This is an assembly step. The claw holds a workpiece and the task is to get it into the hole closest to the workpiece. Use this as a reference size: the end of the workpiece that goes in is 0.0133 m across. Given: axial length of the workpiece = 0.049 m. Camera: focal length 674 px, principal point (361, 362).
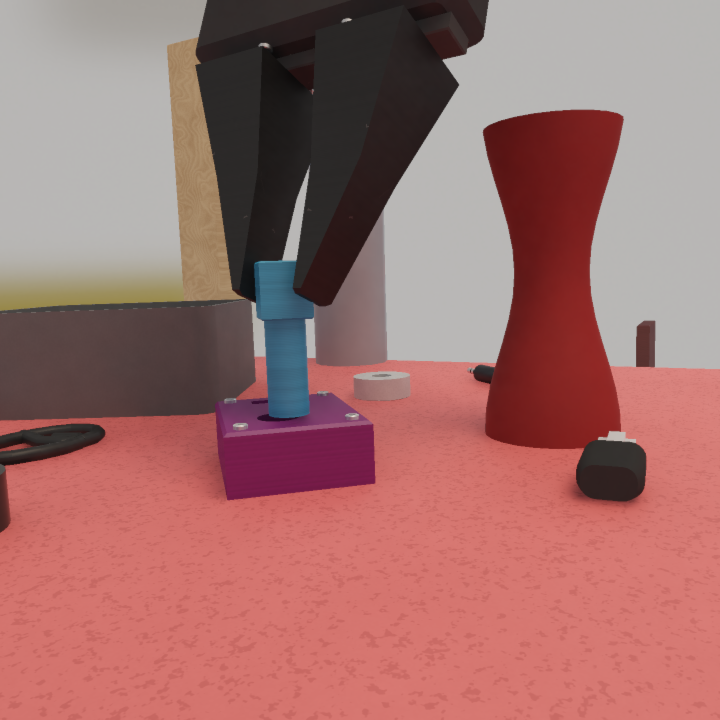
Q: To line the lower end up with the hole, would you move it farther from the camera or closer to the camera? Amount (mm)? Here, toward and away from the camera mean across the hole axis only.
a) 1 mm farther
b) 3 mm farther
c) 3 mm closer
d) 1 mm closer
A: b
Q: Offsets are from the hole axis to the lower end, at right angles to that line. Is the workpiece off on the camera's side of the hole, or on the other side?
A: the camera's side
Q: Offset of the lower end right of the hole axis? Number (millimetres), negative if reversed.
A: 4
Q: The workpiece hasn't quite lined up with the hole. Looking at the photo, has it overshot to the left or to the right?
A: It has overshot to the right.
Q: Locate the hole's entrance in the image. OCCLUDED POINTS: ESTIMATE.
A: (278, 416)
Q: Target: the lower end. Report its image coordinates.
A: (289, 413)
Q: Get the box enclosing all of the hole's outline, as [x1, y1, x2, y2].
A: [256, 412, 300, 421]
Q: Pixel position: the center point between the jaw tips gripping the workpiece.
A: (280, 300)
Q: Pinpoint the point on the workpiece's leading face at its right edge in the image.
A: (309, 412)
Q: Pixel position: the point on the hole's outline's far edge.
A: (278, 412)
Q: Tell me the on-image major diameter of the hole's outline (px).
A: 43 px
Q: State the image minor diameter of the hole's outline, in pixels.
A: 9 px
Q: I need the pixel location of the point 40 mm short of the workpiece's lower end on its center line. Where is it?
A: (283, 290)
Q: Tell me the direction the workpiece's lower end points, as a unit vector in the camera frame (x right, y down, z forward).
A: [0.04, 0.99, 0.13]
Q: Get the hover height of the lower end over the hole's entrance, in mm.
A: 2 mm
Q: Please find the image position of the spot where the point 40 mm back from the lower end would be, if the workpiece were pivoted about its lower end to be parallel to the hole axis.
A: (283, 290)
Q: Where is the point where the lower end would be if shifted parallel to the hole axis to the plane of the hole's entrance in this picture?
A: (289, 418)
